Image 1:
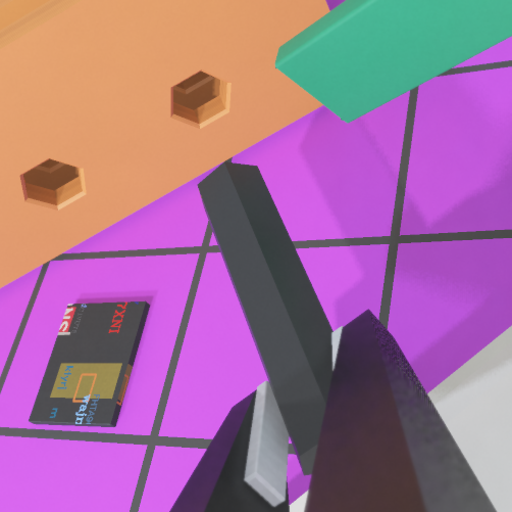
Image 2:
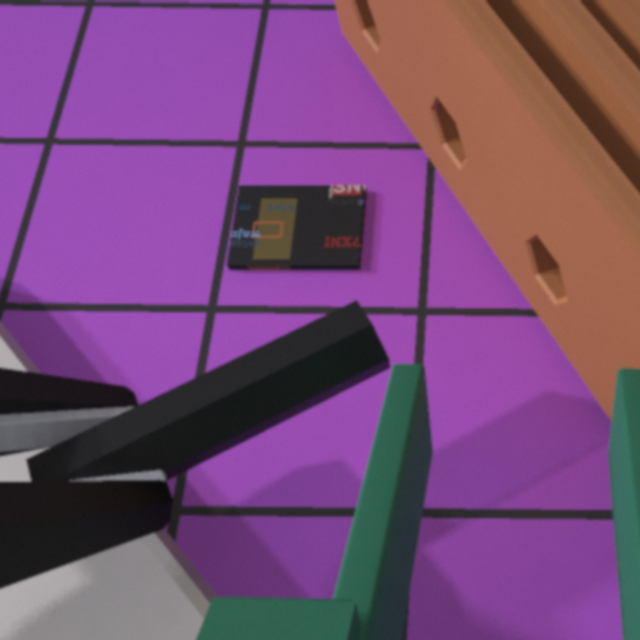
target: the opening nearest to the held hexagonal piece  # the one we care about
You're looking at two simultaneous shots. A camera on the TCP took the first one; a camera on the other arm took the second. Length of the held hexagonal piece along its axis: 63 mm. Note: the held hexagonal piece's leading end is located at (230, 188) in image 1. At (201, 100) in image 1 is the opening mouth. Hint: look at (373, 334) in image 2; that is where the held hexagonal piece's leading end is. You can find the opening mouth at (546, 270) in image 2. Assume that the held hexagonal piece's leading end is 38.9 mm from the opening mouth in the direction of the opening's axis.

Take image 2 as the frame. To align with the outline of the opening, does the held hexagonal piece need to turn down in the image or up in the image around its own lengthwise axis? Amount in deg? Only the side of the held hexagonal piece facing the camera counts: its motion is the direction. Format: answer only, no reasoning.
Down, 14 degrees
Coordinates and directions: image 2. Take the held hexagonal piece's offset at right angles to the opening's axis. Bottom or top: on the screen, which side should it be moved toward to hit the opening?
bottom
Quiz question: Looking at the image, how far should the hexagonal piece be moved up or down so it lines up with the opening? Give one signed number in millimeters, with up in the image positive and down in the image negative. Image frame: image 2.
-3.9 mm
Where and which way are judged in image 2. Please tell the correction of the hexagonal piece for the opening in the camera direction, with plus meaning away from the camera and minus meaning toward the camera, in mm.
+6.0 mm
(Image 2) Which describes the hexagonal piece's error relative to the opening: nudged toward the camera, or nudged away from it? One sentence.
It's nudged toward the camera.
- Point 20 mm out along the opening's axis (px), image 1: (222, 151)
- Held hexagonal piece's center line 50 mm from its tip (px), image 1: (312, 385)
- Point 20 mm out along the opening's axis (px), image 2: (462, 312)
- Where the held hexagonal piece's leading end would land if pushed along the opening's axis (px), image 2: (546, 249)
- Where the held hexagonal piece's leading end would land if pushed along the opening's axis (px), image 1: (185, 80)
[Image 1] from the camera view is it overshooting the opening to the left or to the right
to the left
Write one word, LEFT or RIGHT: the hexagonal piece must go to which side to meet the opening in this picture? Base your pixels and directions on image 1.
RIGHT
